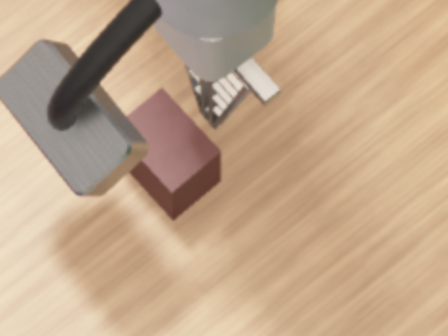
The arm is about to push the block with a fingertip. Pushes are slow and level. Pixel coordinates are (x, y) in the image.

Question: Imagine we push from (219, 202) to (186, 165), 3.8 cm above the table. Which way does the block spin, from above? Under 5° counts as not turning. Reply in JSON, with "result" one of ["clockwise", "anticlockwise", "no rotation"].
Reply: {"result": "no rotation"}
